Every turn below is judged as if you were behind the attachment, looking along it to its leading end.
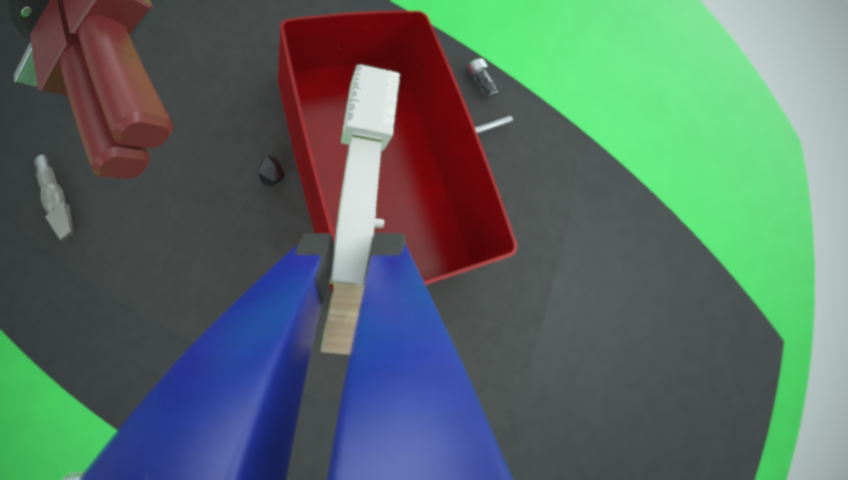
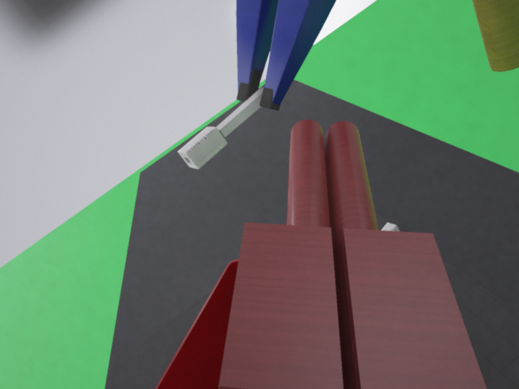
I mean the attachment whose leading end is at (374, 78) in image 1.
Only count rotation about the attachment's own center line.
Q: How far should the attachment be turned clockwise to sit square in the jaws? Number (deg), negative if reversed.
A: -19
